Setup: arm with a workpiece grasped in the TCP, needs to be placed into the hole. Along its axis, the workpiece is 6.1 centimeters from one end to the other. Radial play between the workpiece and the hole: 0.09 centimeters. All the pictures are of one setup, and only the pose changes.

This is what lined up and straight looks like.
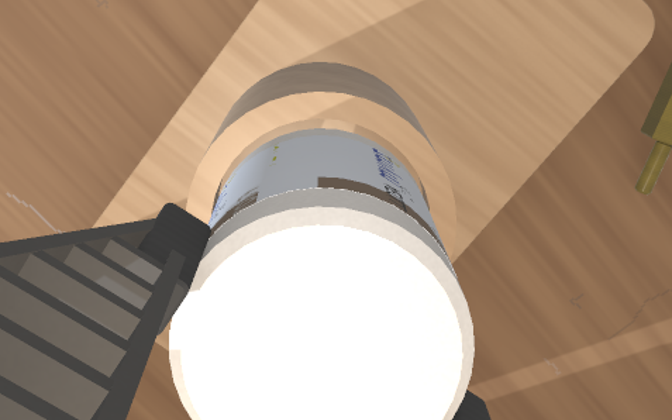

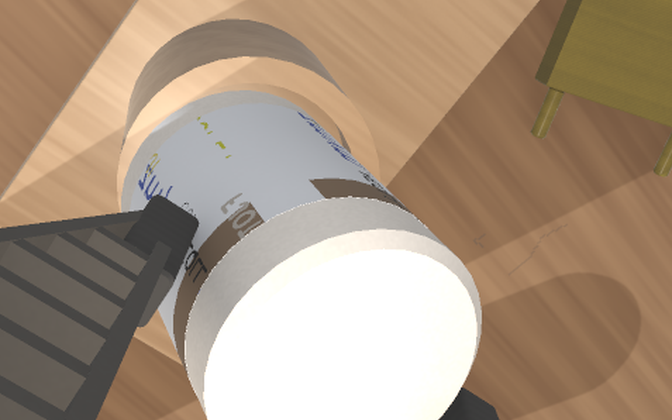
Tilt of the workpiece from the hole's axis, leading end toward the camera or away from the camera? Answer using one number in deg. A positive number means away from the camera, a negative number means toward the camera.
-9
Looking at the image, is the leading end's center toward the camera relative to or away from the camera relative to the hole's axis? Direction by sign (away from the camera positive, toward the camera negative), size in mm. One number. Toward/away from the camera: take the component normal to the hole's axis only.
-5.1
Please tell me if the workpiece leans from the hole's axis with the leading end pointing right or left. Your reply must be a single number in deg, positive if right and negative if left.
-12
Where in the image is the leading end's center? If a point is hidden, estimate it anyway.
(230,195)

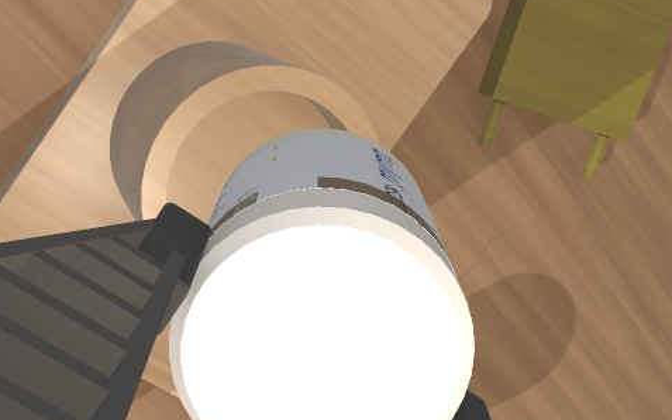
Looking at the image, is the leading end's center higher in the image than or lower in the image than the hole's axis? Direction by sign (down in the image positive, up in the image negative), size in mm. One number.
3.2
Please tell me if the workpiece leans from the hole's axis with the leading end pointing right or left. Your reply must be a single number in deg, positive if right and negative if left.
20
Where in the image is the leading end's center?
(320,233)

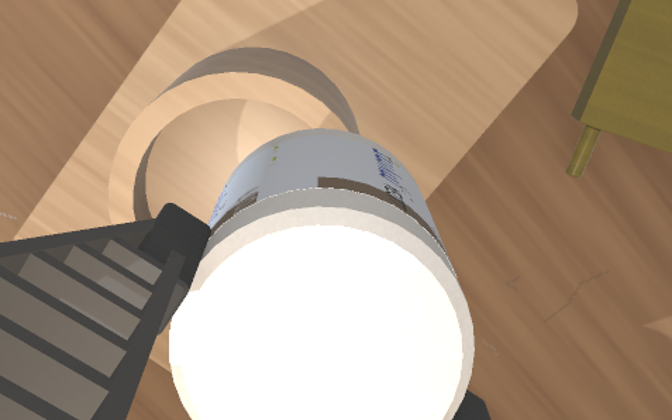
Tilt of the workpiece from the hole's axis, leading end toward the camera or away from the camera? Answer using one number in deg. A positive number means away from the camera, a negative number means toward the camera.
0
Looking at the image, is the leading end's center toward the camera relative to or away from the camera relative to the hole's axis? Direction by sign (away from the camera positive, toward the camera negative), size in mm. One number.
0.2
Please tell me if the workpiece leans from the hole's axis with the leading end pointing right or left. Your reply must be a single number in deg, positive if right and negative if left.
0
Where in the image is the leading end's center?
(320,233)

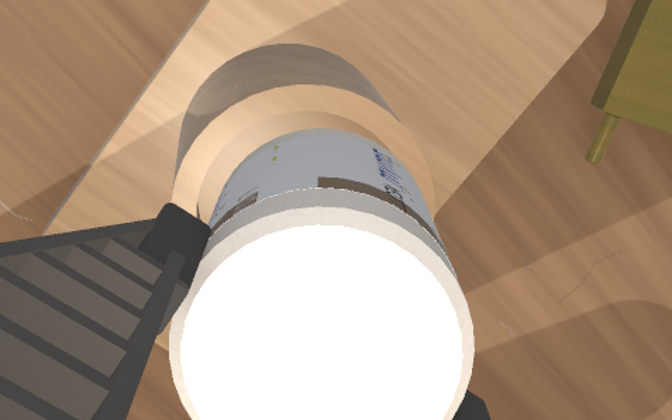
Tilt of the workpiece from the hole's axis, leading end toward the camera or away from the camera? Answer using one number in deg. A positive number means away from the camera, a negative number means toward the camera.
5
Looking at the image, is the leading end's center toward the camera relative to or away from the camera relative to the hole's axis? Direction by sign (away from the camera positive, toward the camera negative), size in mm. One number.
1.2
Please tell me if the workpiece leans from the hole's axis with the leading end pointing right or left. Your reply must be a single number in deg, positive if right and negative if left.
5
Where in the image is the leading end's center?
(320,233)
